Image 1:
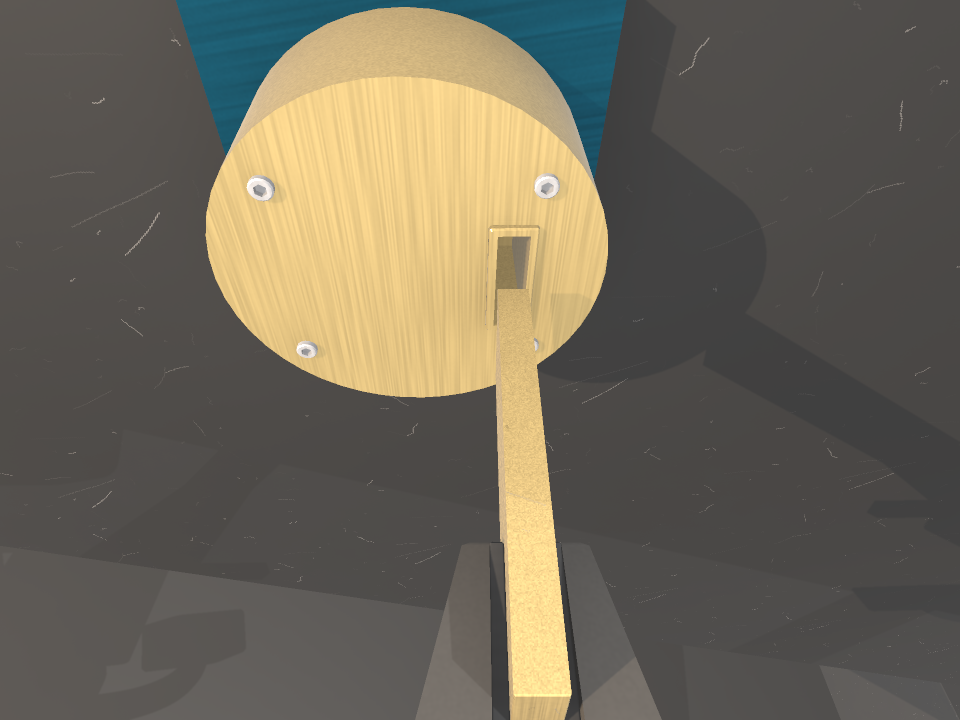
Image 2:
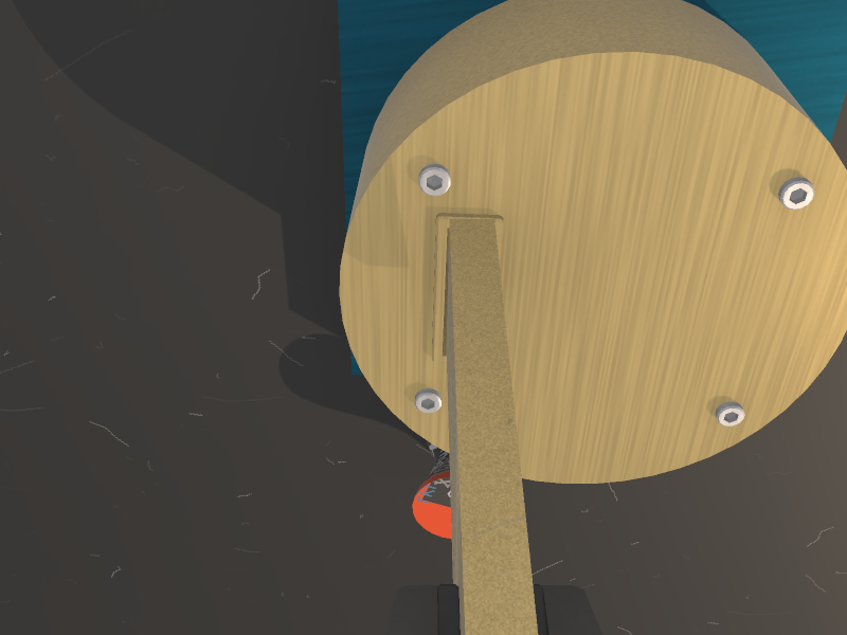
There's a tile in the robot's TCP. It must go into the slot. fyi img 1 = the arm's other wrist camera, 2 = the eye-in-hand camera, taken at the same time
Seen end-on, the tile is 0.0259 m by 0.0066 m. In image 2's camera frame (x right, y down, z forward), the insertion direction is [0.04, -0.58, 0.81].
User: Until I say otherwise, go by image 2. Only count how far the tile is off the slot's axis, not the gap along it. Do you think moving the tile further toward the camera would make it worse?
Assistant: Yes

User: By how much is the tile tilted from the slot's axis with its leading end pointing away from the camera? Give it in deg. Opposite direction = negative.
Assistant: -6

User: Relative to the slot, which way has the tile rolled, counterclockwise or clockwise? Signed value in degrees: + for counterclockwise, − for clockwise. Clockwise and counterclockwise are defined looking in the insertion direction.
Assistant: +1

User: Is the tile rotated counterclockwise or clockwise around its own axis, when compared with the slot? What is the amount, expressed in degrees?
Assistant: 1° counterclockwise

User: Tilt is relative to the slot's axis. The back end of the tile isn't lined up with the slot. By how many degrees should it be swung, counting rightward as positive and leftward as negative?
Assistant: -2°

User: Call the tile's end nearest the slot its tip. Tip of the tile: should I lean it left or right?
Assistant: Right.
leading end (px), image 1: (511, 335)
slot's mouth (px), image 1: (510, 284)
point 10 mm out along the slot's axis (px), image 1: (514, 314)
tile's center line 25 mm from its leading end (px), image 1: (516, 416)
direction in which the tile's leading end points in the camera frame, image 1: [0.00, -0.67, 0.75]
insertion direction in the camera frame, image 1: [-0.04, -0.74, 0.67]
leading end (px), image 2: (468, 286)
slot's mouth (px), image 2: (465, 296)
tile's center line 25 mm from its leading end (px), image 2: (476, 404)
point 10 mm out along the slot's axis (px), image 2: (465, 331)
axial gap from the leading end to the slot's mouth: 8.7 mm
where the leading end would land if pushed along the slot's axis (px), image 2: (469, 257)
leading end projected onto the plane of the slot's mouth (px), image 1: (508, 309)
